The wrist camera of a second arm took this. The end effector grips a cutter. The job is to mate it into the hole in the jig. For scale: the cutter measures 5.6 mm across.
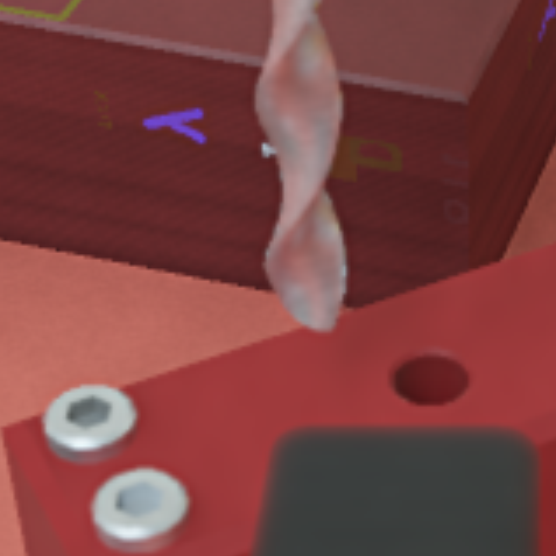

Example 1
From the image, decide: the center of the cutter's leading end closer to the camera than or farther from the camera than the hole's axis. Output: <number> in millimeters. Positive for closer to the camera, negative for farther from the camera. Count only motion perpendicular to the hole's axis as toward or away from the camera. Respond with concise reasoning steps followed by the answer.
Bottom at (307, 309), hole at (430, 376)
Gap along the axis ≈ 11.4 mm
Pushed straight in, it lands at (315, 426)
Its miss has a component of 43.7 px closer to the camera
Scale that way ≈ 9.09 px/mm
Offset = 43.7 / 9.09 = 4.8 mm
Answer: 4.8
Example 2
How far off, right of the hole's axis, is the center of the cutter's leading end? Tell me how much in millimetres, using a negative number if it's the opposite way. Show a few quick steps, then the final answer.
Bottom at (307, 309), hole at (430, 376)
Gap along the axis ≈ 11.4 mm
Pushed straight in, it lands at (315, 426)
Its miss has a component of 117.4 px left
Scale that way ≈ 13.41 px/mm
Offset = 117.4 / 13.41 = 8.8 mm
Answer: -8.8
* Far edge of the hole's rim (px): (428, 351)
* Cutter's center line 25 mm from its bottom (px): (293, 14)
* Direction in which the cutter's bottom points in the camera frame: [-0.05, 0.72, 0.69]
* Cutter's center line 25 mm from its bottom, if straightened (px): (284, 9)
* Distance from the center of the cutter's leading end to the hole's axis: 10.0 mm
